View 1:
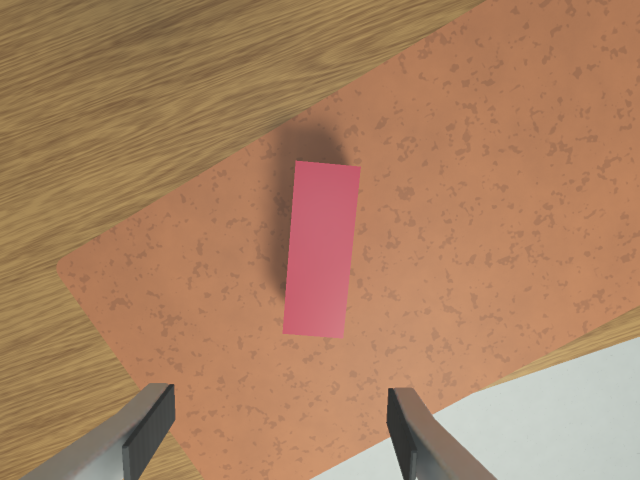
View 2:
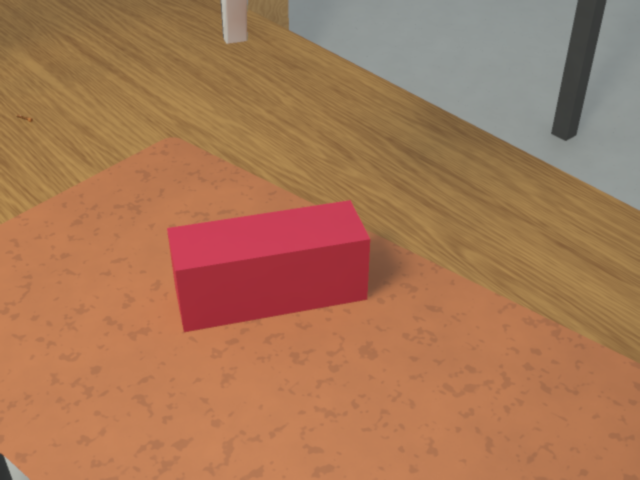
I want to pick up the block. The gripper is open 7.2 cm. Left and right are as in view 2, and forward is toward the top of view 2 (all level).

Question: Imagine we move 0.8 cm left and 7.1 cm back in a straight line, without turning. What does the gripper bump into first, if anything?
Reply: Nothing
